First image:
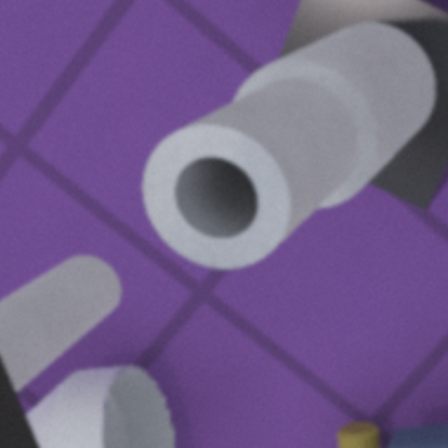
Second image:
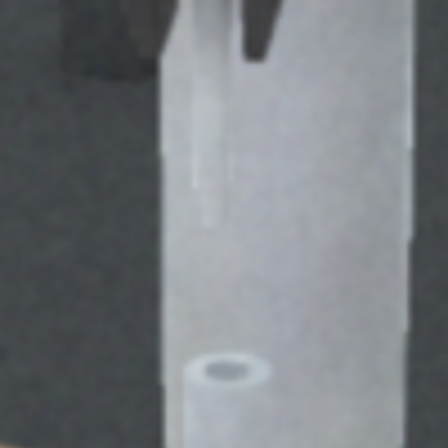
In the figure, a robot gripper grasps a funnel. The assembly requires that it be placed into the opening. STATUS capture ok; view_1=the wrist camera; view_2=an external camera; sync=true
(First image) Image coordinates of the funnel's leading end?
(88, 286)
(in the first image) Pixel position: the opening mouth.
(216, 198)
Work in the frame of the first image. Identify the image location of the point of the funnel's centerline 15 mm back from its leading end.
(6, 346)
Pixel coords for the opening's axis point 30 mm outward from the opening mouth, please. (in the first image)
(100, 281)
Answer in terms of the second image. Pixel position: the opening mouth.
(227, 370)
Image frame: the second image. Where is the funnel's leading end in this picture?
(212, 219)
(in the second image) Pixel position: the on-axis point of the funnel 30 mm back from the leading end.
(212, 44)
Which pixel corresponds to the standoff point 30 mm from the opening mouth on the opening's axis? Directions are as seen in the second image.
(227, 202)
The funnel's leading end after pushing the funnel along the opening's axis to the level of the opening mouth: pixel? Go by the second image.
(212, 372)
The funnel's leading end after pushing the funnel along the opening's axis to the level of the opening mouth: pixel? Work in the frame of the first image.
(196, 210)
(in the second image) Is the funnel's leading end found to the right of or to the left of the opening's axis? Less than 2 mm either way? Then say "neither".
Left
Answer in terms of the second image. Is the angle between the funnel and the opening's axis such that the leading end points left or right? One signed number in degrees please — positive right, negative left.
0
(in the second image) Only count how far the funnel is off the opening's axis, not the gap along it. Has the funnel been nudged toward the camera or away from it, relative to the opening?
Toward it
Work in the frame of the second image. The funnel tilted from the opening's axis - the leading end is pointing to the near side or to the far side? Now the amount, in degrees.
0°
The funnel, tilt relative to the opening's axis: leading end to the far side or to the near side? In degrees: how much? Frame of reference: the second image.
0°
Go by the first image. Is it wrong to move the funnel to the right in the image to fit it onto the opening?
No
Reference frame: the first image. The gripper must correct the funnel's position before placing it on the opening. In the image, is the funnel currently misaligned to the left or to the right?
To the left
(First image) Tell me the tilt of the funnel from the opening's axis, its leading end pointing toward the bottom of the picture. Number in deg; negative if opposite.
0
